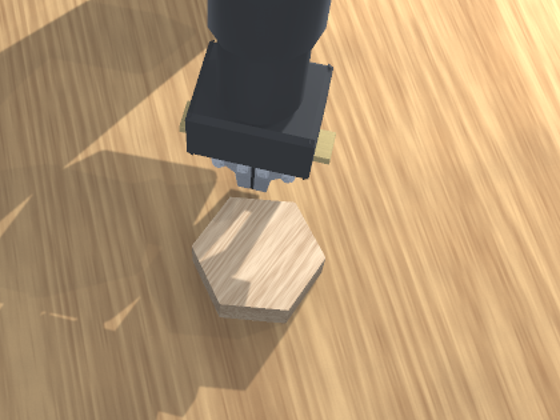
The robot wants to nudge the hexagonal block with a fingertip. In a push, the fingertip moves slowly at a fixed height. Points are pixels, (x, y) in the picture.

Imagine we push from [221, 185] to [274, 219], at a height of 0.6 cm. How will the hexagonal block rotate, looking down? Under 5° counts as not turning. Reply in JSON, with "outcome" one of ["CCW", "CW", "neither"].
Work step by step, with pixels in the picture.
In the picture, it goes mostly right.
The center of mass is at [257, 259].
The push's line passes above the center of mass.
Pushing right, above the center of mass, turns it clockwise.
Answer: {"outcome": "CW"}
